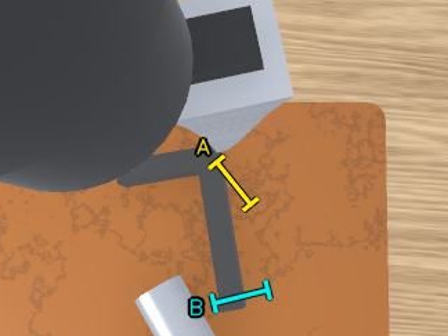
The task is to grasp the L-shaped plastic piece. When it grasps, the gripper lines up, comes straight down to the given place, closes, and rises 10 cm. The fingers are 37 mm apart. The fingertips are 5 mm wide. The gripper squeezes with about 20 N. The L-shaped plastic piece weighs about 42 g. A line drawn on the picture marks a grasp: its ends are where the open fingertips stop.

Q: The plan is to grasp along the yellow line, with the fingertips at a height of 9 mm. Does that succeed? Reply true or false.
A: false
